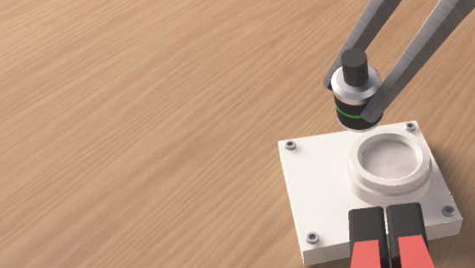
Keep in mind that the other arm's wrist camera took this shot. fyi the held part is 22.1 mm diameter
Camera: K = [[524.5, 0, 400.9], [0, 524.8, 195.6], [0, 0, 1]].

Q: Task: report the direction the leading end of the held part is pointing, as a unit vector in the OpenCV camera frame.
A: [0.01, 0.51, 0.86]

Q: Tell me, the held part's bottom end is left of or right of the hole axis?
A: Left

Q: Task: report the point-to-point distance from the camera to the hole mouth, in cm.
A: 25.4 cm

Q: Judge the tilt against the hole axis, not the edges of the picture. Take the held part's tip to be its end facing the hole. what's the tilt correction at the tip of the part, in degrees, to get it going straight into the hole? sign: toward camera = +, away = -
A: +10°

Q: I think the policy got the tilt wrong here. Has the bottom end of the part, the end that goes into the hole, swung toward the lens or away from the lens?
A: away

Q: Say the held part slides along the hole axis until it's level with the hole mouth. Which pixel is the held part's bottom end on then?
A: (360, 134)

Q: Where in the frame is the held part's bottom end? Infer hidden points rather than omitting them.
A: (360, 117)

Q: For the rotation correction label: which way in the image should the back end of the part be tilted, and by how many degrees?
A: Right, 5°

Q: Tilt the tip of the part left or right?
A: Left

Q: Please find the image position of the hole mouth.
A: (390, 155)

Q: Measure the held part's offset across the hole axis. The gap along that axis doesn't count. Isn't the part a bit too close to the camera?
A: No

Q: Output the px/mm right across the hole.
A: 2.1
